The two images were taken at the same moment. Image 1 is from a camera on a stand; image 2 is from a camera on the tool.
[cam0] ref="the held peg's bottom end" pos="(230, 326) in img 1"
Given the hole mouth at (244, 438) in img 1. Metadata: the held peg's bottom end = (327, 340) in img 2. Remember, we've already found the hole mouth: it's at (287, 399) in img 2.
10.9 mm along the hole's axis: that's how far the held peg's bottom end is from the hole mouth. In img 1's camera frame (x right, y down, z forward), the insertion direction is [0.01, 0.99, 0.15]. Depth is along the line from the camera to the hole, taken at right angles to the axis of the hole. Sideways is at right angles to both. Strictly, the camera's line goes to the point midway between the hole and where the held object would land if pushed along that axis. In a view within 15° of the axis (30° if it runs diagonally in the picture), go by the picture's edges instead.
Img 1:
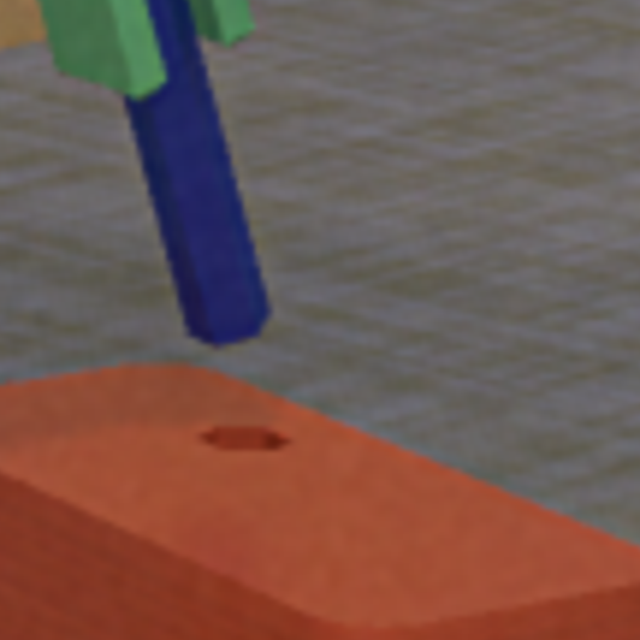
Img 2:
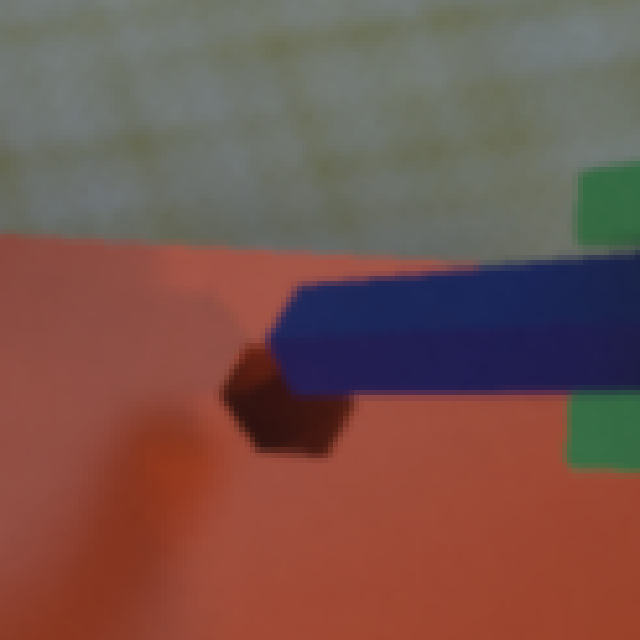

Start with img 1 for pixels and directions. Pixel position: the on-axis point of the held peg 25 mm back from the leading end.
(172, 112)
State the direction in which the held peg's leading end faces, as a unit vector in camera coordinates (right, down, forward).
[0.29, 0.90, 0.33]
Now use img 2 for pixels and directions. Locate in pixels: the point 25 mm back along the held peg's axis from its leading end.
(596, 327)
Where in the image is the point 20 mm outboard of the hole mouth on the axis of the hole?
(454, 293)
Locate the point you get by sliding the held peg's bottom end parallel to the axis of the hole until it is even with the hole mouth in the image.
(245, 394)
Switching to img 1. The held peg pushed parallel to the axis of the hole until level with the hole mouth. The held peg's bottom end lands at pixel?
(228, 430)
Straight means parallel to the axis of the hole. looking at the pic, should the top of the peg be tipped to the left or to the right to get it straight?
right
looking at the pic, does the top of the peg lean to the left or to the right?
left
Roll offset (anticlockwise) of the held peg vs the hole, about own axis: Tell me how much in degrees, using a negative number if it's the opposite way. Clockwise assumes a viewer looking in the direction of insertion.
3.3
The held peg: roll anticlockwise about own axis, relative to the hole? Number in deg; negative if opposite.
3.3
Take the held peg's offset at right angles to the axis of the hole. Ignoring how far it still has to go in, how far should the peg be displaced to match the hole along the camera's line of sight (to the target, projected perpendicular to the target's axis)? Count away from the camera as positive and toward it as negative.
-2.5 mm
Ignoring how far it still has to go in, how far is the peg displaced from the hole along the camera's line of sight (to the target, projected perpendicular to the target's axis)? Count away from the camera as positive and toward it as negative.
+2.5 mm
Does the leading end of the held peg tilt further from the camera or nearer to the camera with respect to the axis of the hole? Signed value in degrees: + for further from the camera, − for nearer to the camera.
14.1
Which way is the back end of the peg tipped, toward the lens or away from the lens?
Toward the lens
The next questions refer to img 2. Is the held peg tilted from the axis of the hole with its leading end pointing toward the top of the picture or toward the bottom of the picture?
up
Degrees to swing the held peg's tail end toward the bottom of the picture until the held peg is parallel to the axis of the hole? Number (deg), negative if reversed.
-17.2
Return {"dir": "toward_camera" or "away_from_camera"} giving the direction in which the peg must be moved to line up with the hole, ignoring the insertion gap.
{"dir": "away_from_camera"}
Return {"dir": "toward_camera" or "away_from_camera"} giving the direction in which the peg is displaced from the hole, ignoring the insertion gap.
{"dir": "toward_camera"}
